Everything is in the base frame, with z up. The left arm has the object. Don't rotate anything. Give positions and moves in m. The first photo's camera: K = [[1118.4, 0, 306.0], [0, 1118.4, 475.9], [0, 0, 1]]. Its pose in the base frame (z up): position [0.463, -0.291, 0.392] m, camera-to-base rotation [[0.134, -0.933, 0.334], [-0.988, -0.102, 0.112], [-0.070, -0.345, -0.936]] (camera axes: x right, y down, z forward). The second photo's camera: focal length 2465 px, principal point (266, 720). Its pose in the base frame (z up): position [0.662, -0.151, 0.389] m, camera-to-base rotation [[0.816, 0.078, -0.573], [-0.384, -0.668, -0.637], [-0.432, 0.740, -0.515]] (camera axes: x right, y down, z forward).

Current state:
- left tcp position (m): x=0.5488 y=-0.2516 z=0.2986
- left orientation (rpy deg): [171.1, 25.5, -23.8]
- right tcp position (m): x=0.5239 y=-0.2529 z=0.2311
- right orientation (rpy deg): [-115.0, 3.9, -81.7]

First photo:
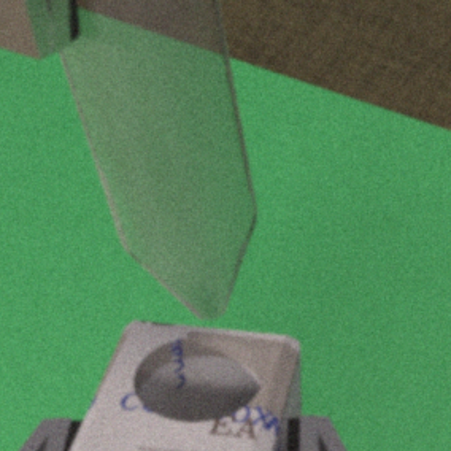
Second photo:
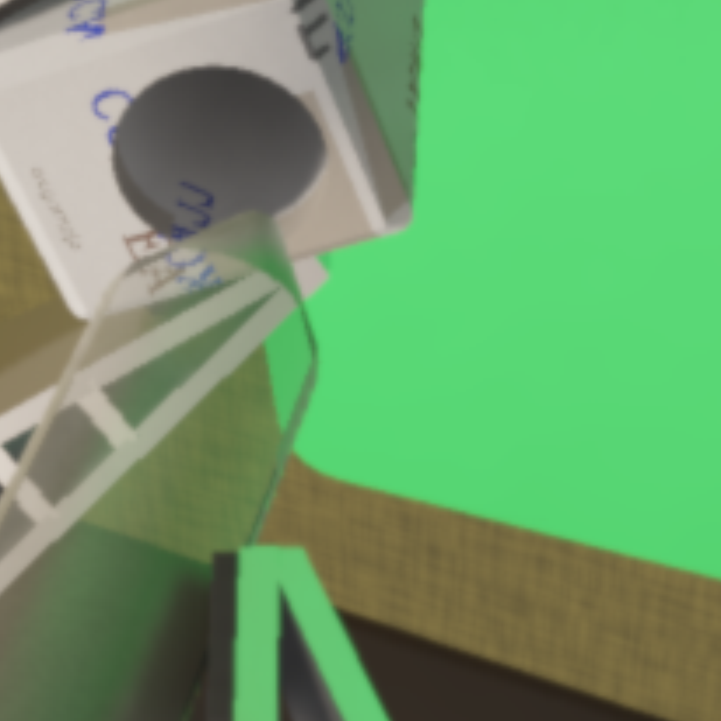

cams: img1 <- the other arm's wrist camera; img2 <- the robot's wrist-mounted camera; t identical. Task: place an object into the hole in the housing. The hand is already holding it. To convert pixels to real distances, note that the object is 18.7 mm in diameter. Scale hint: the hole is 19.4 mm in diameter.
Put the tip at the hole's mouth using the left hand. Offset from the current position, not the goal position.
x=-0.0074 y=0.0019 z=-0.0080
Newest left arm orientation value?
[171.1, 25.5, -23.8]
